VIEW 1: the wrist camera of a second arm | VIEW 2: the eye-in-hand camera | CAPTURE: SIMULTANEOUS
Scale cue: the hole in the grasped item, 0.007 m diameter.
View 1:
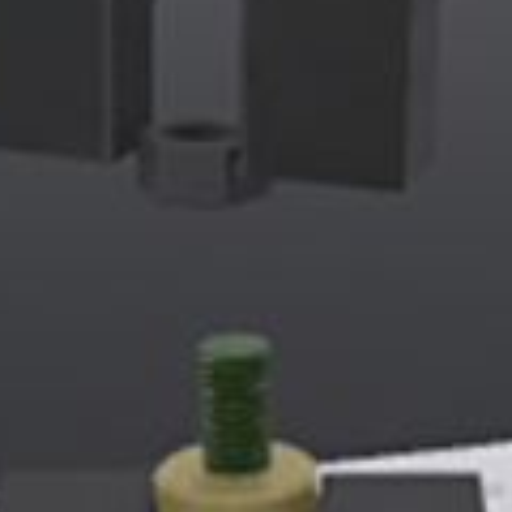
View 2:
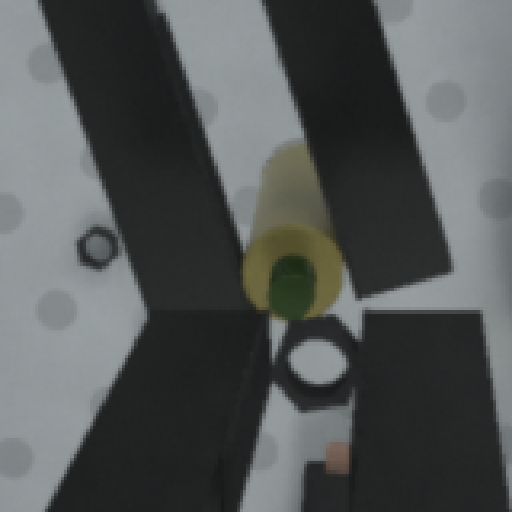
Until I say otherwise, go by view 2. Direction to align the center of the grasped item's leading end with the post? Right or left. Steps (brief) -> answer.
Leading end at x=319, y=355, post at x=291, y=298
Gap along the axis ≈ 11.5 mm
Pushed straight on, it lands at x=320, y=325
Its miss has a component of 31.1 px right
Scale that way ≈ 8.07 px/mm
Offset = 31.1 / 8.07 = 3.9 mm
Final answer: Left

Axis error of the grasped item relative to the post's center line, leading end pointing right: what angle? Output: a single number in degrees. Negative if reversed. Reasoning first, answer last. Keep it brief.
Leading end at x=319, y=355
10 mm back along its center line: x=314, y=384
If it were straight, that would be at x=318, y=384
The difference has a component of 3.9 px left
At about 9.0 px/mm, that's 3.9 / 9.0 = 0.4 mm
Its back end leans asin(0.4 / 10) = 2° that way, so its leading end points right
Final answer: 2

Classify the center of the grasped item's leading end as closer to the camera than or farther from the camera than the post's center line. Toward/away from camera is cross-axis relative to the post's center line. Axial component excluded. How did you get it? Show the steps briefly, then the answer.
View 2: leading end at x=319, y=355, post at x=291, y=298
View 1: leading end at x=203, y=193, post at x=233, y=344
Let g be the gap along the axis, d the offset away from view 2's camera, and s the offset to the right in view 2
s ≈ 3.9 mm
In view 2 it looks 6.3 mm out along the axis: 0.29 g + 0.96 d - 0.03 s = 6.3
In view 1 it looks 12.3 mm out along the axis: 0.95 g + 0.28 d + 0.13 s = 12.3
Solving: g = 11.5 mm, d = 3.2 mm
Final answer: Farther
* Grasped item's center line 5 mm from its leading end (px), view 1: x=204, y=133
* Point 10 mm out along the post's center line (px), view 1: x=230, y=224
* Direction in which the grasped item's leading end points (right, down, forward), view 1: [-0.03, 0.97, 0.23]
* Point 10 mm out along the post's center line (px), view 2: x=288, y=322
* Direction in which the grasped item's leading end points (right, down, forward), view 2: [0.02, -0.15, 0.99]
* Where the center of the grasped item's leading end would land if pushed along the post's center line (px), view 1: x=207, y=328

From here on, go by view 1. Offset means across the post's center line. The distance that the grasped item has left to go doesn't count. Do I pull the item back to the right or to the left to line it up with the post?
right

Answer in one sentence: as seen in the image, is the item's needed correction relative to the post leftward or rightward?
Its needed correction is rightward.
